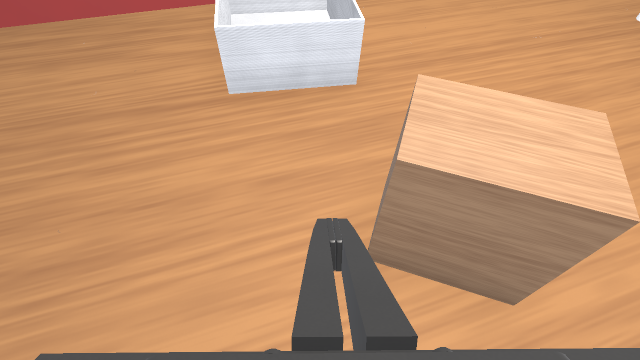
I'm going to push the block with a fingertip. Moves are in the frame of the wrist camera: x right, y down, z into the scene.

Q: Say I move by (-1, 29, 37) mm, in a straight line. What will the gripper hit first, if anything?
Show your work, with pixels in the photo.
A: Path of the gripper's tip: (331, 231) to (326, 273)
Height above the table: 69 mm to 22 mm
Nothing is in the way.
Answer: Nothing

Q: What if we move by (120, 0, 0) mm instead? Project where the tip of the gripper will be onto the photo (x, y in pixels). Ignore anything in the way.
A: (602, 231)

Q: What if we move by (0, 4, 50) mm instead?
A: (328, 224)
